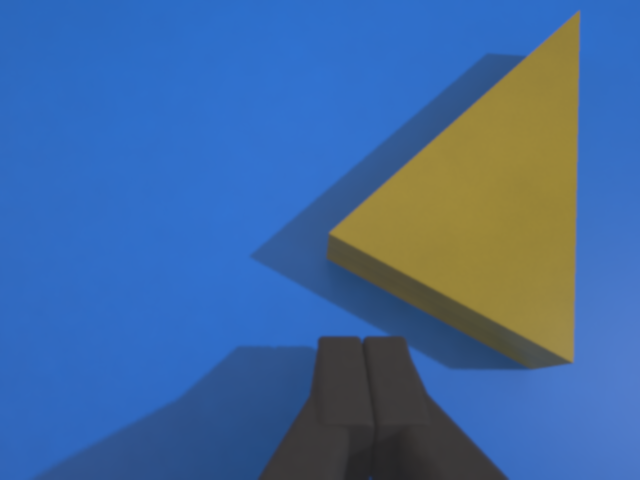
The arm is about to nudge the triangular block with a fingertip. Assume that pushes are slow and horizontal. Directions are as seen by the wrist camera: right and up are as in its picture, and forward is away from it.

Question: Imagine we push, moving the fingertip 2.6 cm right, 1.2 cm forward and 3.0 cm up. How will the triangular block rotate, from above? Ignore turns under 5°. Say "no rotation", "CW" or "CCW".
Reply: no rotation
